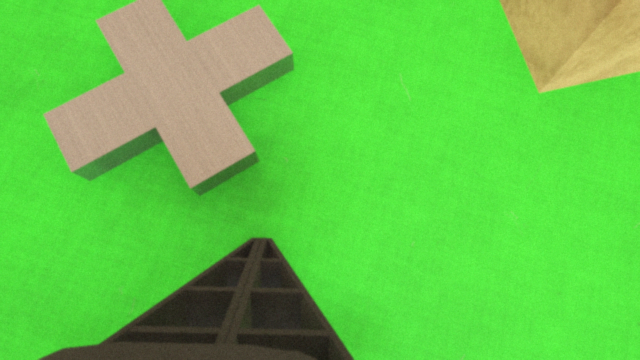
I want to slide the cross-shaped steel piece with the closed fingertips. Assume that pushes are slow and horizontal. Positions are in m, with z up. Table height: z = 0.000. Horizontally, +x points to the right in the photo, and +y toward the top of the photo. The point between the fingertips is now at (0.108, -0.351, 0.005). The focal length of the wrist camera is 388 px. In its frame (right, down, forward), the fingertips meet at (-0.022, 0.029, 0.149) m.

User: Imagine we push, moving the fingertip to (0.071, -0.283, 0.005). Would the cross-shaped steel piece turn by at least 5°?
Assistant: No.

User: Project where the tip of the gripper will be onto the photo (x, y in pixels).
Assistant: (180, 94)

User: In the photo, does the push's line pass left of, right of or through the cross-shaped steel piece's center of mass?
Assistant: Through it
